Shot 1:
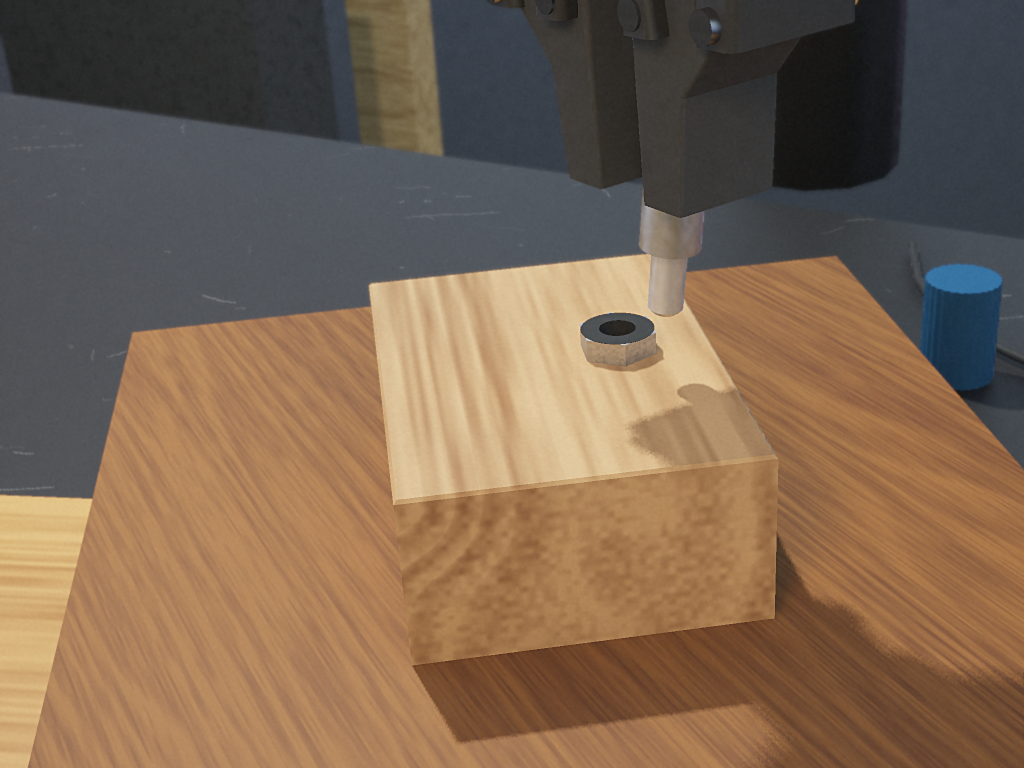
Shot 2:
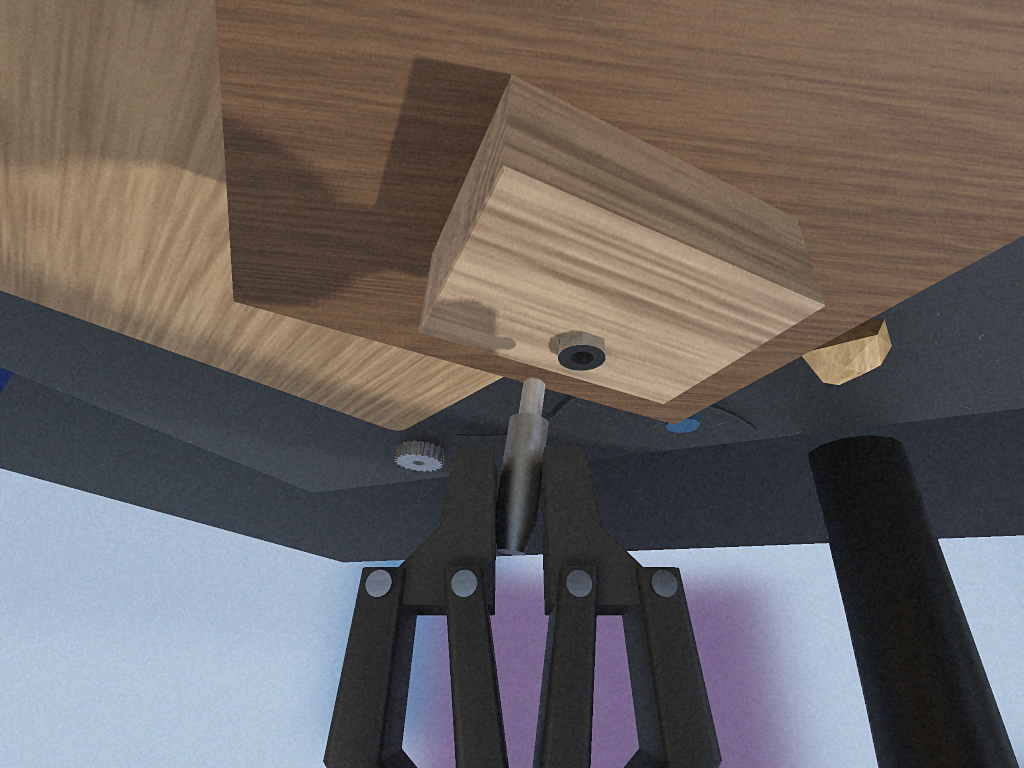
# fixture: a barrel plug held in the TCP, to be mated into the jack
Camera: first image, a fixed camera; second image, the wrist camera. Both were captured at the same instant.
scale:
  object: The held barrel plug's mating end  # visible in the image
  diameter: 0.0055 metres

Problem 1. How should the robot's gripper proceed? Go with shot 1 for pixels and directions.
Swing the barrel plug's rear end 5 degrees left and 3 degrees away from the camera, pivoting on its tip. Shift the barrel plug 7.5 mm left and 8.9 mm away from the camera. Then guide it straight in.
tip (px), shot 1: (665, 311)
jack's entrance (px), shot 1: (617, 328)
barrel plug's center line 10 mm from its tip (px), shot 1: (669, 251)
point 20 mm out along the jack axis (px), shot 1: (613, 211)
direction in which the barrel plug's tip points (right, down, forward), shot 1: [-0.02, 0.86, 0.50]
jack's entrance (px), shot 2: (581, 358)
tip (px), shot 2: (534, 381)
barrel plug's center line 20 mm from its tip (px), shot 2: (524, 457)
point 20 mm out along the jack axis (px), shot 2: (582, 430)
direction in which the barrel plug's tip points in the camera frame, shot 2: [0.14, -0.88, 0.46]
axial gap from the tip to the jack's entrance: 6.8 mm
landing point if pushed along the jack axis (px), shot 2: (535, 358)
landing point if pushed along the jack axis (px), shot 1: (665, 351)
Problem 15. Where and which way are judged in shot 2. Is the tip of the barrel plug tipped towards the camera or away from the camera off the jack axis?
towards
